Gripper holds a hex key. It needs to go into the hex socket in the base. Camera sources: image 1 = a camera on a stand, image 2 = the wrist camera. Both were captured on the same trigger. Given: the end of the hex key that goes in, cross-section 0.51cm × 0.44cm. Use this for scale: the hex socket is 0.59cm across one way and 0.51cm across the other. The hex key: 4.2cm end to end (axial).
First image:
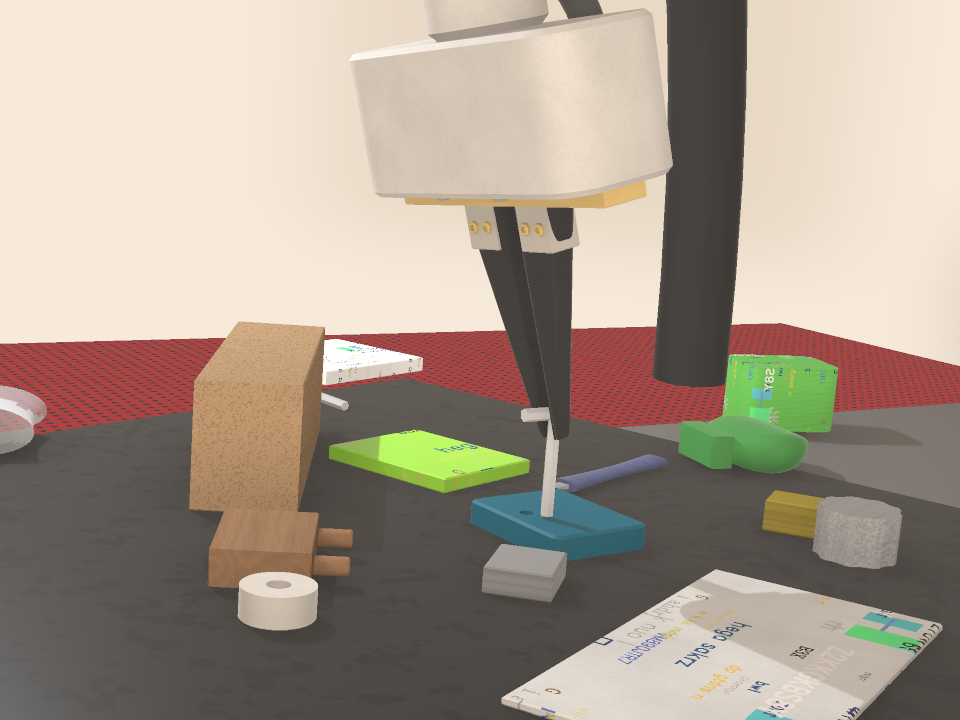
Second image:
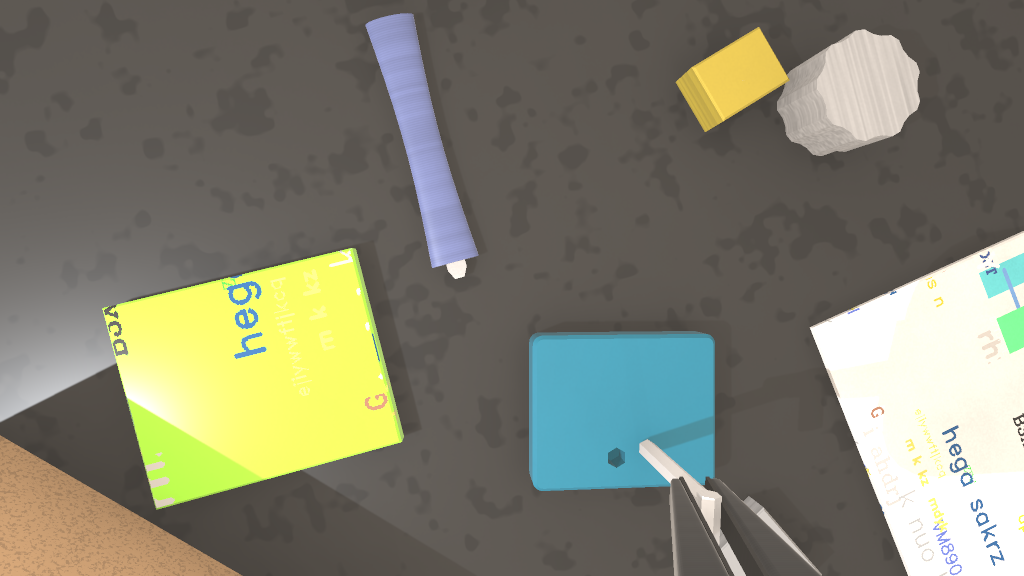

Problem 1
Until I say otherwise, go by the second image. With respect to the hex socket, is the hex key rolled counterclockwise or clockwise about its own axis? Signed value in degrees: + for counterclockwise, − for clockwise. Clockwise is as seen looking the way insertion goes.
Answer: -4
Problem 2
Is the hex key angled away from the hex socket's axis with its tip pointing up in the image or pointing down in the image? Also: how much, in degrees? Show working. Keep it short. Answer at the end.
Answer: Tip at [646, 447]
30 mm back along its center line: [690, 488]
If it were straight, that would be at [690, 488]
The difference has a component of 0.0 px up in the image
At about 4.29 px/mm, that's 0.0 / 4.29 = 0.0 mm
Its rear end leans asin(0.0 / 30) = 0° that way
So: 0 deg
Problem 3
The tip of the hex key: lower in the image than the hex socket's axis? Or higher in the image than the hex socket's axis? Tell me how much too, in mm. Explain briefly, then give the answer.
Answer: Tip at [646, 447], hex socket at [616, 457]
Gap along the axis ≈ 0.9 mm
Pushed straight in, it lands at [645, 446]
Its miss has a component of 10.1 px up in the image
Scale that way ≈ 3.45 px/mm
Offset = 10.1 / 3.45 = 2.9 mm
So: Higher, 2.9 mm
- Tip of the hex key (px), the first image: [546, 515]
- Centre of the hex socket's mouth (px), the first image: [526, 512]
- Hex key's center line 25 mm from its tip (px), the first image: [551, 451]
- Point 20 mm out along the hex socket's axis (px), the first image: [530, 461]
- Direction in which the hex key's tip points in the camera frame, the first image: [-0.07, 0.98, 0.18]
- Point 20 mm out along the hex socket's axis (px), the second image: [639, 484]
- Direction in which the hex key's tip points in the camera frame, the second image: [-0.09, 0.00, 1.00]
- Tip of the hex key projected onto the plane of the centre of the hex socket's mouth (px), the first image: [546, 518]
